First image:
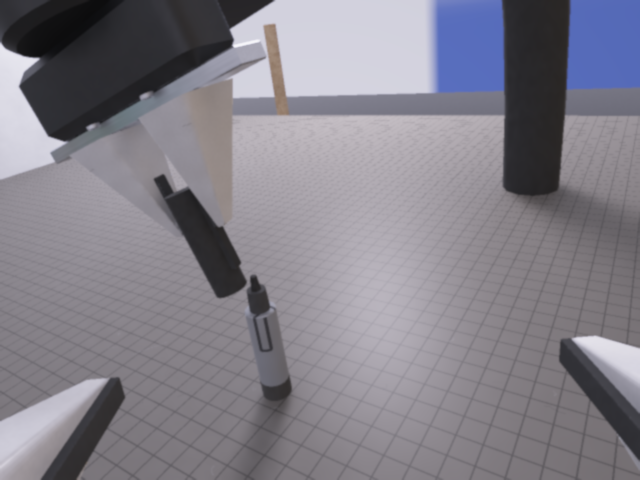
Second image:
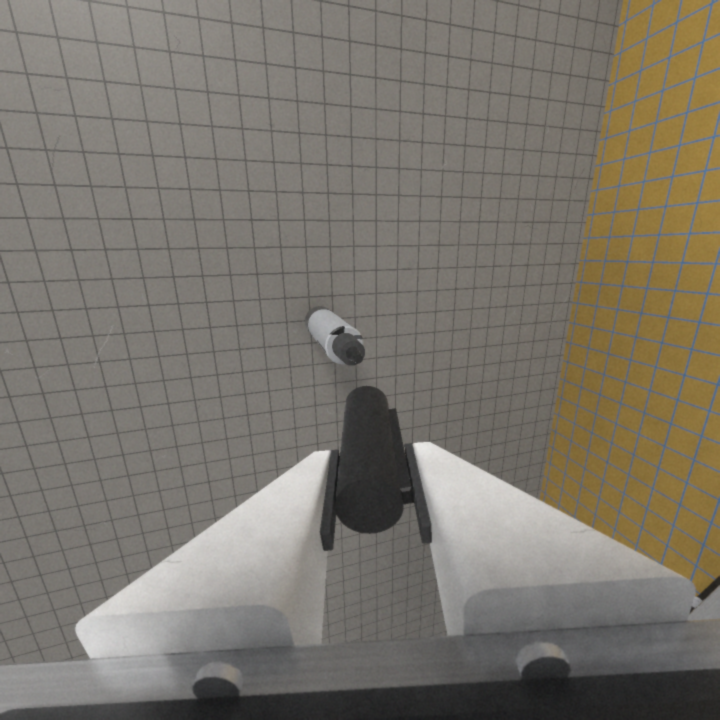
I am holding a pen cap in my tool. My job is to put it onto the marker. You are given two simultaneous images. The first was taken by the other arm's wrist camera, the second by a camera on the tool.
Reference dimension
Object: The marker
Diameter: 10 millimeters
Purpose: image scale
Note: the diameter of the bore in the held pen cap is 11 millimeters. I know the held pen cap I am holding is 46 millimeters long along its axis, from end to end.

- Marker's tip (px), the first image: (253, 275)
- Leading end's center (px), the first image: (232, 289)
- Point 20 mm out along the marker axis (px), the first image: (244, 236)
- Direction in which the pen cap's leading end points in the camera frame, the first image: [0.39, 0.88, 0.29]
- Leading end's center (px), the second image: (366, 405)
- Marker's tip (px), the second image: (358, 359)
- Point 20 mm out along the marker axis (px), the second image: (379, 379)
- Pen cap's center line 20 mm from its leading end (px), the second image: (367, 437)
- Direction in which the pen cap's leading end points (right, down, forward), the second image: [0.01, -0.34, 0.94]
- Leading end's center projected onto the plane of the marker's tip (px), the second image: (364, 402)
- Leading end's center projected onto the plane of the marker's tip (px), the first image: (233, 294)
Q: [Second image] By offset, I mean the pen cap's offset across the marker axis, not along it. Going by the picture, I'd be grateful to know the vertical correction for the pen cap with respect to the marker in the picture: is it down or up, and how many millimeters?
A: Up, 15.6 mm
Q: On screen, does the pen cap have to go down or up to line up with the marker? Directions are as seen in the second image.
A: Up
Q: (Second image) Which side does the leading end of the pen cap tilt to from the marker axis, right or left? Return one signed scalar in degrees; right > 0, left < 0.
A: 17
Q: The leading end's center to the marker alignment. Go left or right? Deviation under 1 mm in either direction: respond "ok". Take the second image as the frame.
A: Left
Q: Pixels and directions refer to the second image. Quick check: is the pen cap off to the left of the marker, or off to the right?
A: It's off to the right.
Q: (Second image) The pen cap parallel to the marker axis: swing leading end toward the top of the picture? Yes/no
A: No
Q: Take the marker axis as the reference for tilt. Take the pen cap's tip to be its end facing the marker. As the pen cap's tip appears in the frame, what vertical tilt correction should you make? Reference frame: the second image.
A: Tip tilted down
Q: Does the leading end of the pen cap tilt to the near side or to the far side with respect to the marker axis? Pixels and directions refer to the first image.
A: Near side
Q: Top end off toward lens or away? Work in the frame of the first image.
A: away
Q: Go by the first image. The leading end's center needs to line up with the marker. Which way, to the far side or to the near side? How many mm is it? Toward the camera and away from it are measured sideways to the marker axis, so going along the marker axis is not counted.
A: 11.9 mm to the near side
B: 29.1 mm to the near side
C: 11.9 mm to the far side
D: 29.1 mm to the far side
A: C
